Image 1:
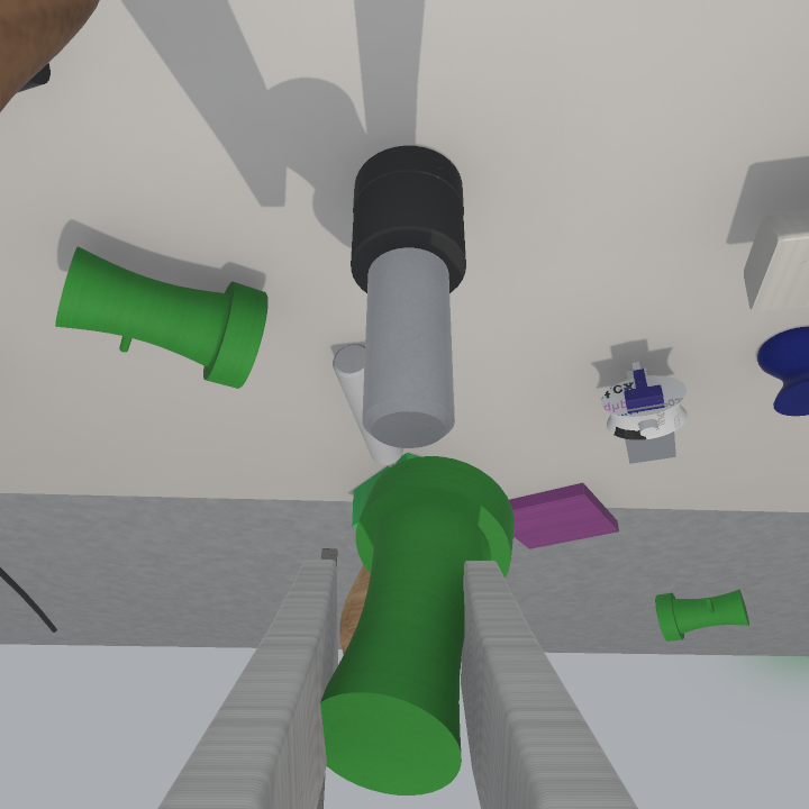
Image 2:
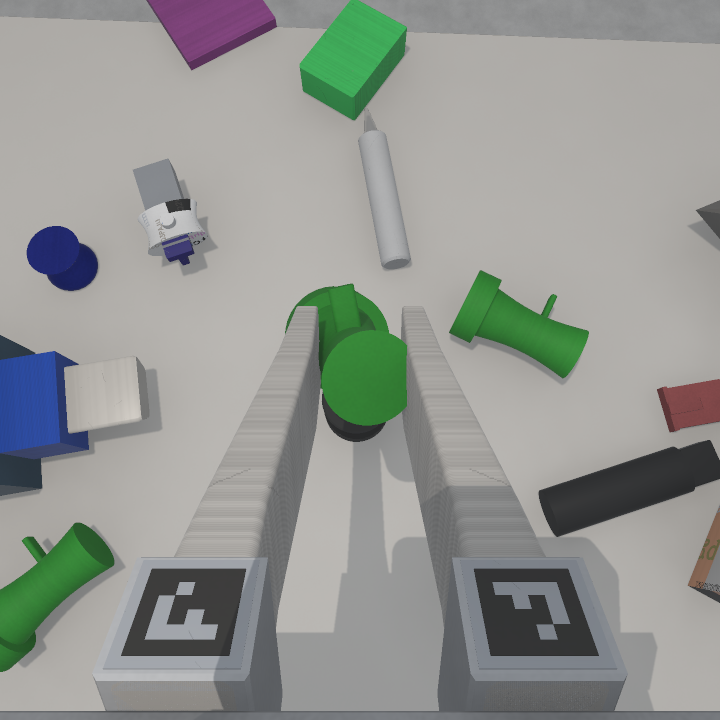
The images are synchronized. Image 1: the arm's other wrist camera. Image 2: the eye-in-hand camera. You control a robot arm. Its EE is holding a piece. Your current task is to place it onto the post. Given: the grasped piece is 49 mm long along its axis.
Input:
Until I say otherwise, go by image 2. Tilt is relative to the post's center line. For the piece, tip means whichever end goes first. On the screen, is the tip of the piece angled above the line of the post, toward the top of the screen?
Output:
Yes
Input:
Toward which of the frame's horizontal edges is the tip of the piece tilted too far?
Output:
Toward the top edge
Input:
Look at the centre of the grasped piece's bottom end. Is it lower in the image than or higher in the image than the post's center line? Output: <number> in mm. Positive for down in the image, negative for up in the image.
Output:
-9
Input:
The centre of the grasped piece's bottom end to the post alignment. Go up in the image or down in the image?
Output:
down
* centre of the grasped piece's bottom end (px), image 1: [440, 516]
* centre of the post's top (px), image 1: [408, 430]
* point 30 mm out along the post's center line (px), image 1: [408, 581]
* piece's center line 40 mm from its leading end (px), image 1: [396, 688]
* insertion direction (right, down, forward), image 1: [0.00, -0.85, 0.53]
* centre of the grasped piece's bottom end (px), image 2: [333, 335]
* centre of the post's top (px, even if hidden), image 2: [355, 374]
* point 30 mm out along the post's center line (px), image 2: [354, 349]
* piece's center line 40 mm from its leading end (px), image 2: [361, 368]
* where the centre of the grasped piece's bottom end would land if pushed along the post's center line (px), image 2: [335, 347]
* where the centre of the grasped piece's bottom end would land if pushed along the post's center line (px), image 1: [438, 451]
